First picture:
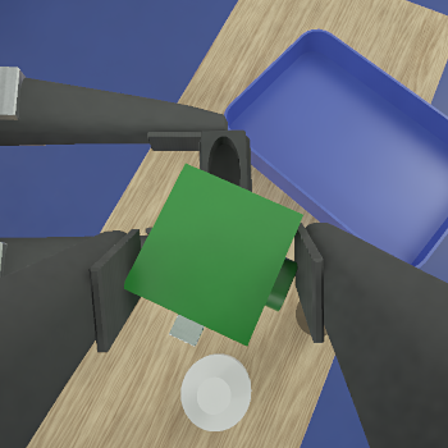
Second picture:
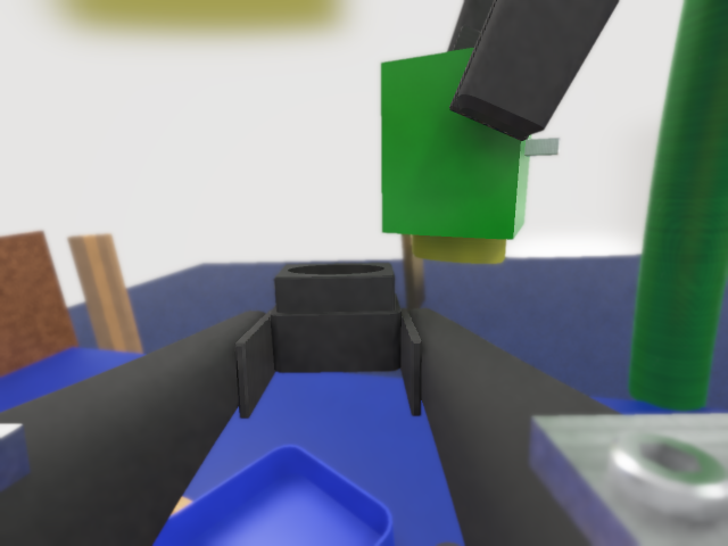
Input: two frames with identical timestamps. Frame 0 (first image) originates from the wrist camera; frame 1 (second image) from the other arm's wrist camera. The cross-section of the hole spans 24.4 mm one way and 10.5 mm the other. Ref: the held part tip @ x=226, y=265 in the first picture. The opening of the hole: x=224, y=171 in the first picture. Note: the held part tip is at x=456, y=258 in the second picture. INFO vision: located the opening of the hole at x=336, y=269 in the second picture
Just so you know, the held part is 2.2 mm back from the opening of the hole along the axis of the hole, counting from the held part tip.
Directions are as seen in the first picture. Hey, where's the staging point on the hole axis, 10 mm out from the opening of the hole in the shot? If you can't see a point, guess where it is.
x=222, y=162
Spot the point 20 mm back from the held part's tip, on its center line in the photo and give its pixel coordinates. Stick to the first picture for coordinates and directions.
x=221, y=260
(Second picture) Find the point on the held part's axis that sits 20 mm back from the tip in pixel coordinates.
x=459, y=176
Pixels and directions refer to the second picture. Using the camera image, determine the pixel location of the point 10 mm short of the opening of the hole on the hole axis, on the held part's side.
x=334, y=229
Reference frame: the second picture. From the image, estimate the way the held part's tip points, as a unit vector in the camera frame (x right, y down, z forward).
[0.02, 0.97, 0.24]
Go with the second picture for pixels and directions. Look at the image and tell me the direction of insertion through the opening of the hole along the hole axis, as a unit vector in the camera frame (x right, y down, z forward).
[0.02, 0.97, 0.25]
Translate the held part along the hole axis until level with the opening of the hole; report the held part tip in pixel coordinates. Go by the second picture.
x=455, y=267
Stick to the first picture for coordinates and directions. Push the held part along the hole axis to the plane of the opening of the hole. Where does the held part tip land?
x=226, y=266
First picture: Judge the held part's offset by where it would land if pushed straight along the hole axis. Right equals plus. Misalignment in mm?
1 mm
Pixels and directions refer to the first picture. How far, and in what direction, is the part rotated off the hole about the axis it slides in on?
26 degrees clockwise
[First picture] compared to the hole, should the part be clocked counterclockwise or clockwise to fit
counterclockwise
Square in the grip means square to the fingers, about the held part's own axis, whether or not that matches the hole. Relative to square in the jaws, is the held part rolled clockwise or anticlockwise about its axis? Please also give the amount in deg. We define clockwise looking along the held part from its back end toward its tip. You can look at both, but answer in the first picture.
26° clockwise
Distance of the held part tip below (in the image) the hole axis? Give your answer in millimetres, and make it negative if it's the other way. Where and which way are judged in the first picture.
30
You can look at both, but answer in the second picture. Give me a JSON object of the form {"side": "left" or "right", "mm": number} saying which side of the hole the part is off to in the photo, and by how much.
{"side": "right", "mm": 30}
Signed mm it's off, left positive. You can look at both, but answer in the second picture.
-30 mm
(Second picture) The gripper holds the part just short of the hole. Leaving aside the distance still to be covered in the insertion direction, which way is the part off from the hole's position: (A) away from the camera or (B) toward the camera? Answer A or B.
A
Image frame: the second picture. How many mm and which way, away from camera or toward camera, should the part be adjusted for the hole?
2 mm toward the camera.
